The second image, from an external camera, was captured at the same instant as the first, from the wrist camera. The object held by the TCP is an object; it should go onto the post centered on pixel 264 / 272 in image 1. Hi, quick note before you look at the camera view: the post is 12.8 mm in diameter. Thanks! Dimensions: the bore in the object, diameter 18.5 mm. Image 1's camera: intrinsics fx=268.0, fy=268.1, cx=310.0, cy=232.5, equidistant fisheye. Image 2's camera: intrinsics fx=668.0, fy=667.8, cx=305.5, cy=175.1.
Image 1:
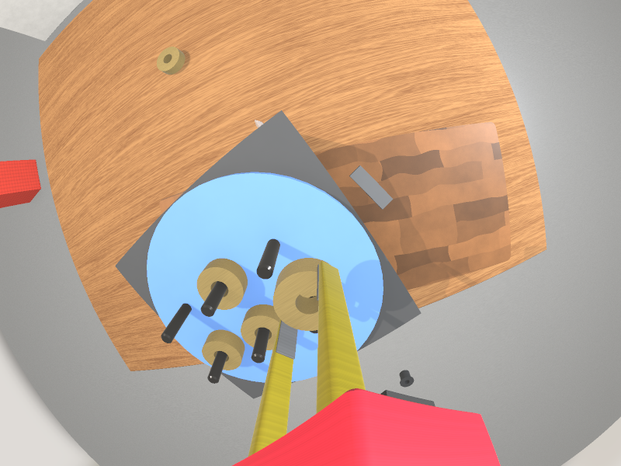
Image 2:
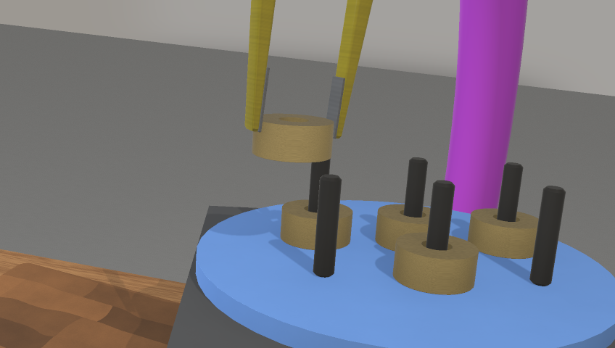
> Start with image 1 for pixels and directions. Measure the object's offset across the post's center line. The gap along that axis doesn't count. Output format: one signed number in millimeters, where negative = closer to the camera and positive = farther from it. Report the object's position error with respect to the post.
3.0

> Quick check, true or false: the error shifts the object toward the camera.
False
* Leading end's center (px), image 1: (308, 287)
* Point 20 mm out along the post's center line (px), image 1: (260, 285)
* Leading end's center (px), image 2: (291, 154)
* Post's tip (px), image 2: (331, 176)
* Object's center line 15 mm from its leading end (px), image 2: (293, 130)
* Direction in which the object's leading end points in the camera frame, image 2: [-0.07, 0.97, 0.22]
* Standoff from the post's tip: 6.2 mm
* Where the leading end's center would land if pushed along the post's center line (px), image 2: (291, 164)
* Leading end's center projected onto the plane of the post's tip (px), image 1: (308, 283)
